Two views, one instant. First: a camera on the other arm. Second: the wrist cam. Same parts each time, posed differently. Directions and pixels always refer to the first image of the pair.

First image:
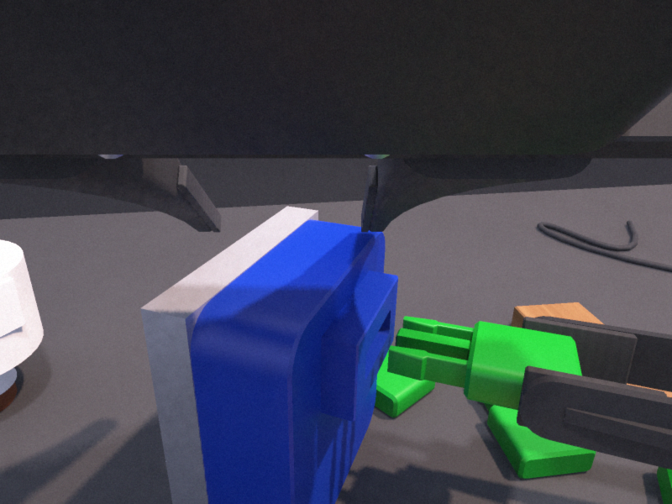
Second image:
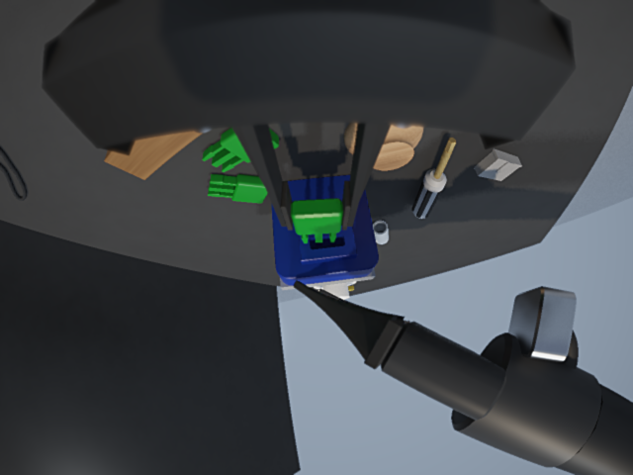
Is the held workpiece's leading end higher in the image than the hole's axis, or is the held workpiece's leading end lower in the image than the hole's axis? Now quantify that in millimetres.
Higher, 1 mm
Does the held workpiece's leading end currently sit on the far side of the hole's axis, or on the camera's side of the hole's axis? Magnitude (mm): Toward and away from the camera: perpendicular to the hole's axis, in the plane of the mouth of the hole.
Far side, 5 mm
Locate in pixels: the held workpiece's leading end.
(396, 342)
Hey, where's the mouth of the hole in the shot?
(378, 342)
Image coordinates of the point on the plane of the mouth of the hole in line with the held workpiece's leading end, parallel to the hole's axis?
(383, 339)

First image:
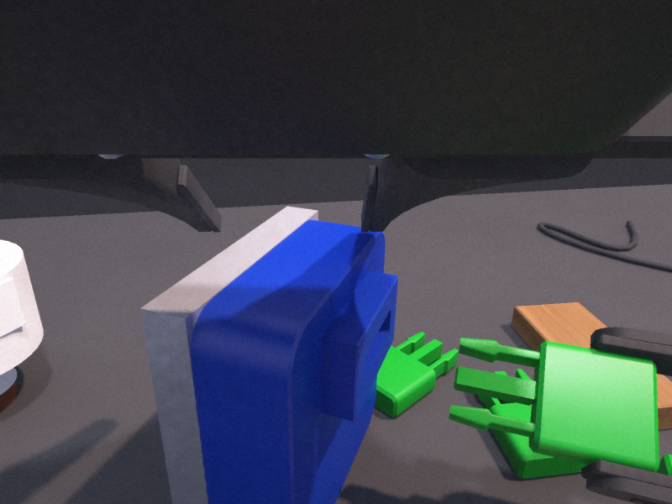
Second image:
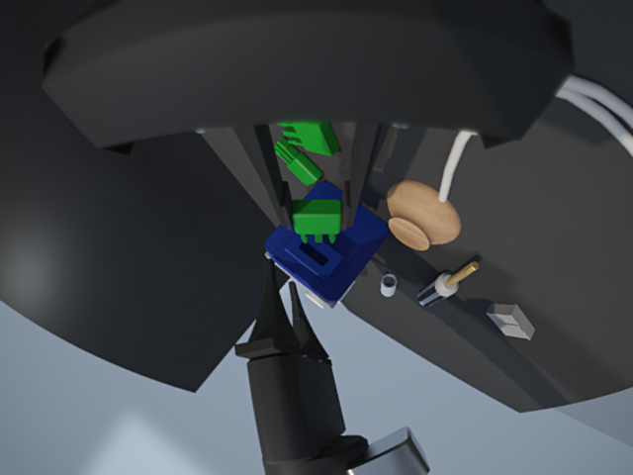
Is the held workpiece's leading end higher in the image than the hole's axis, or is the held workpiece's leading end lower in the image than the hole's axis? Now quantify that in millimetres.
Lower, 4 mm
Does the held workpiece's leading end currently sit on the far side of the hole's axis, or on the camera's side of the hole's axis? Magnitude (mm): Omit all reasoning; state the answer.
Far side, 3 mm
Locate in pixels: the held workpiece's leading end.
(454, 377)
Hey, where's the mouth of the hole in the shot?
(378, 342)
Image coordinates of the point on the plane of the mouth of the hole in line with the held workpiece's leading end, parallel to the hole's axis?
(378, 359)

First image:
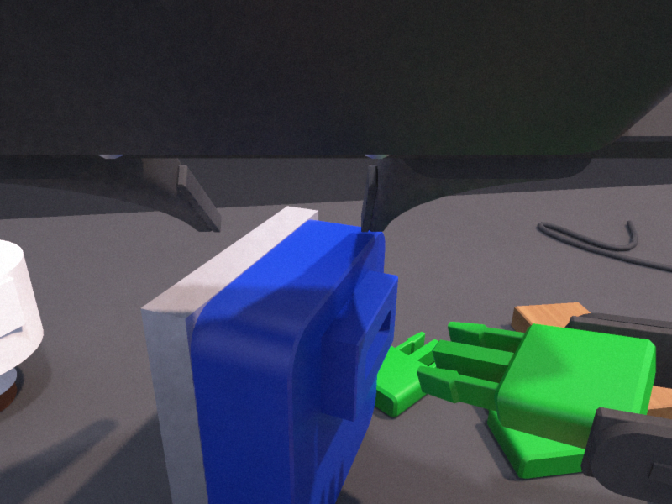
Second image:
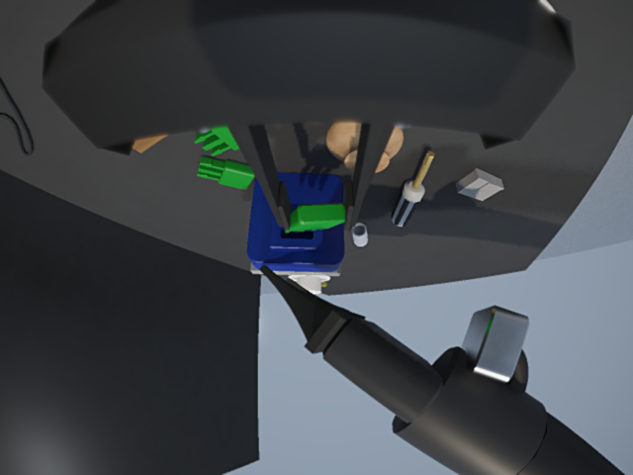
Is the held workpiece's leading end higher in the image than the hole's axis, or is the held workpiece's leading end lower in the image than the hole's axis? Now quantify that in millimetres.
0 mm
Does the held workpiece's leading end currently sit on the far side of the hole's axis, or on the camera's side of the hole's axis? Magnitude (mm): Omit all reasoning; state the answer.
Camera's side, 2 mm
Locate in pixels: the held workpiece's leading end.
(437, 355)
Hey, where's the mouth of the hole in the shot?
(378, 342)
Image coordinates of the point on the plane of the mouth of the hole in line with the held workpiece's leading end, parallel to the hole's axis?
(377, 342)
